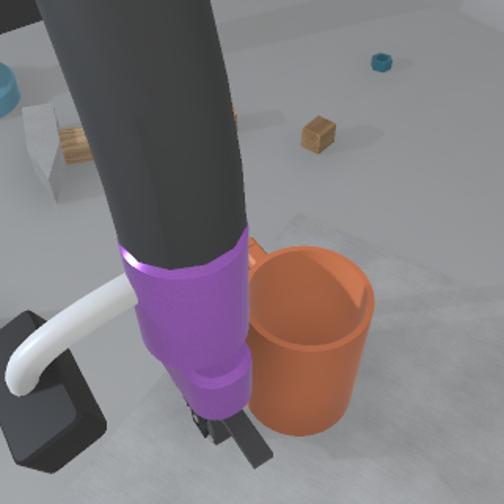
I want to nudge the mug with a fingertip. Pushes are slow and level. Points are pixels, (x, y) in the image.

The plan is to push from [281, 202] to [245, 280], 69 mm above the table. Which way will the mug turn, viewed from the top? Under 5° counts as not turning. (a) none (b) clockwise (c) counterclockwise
c
